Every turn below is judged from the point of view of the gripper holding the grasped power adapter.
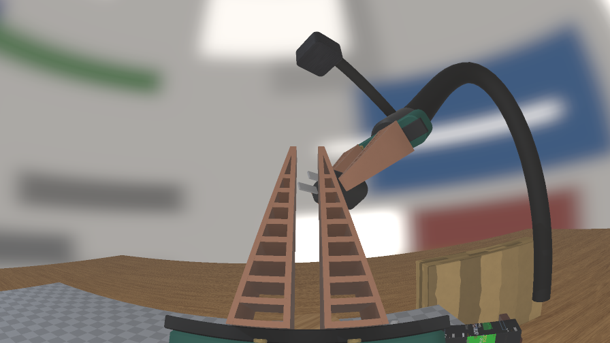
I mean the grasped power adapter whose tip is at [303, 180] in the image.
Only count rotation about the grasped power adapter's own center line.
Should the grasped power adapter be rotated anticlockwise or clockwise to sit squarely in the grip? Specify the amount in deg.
anticlockwise, 19°
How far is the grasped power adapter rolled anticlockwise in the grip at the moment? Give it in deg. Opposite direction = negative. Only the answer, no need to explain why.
-19
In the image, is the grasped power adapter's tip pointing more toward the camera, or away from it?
toward
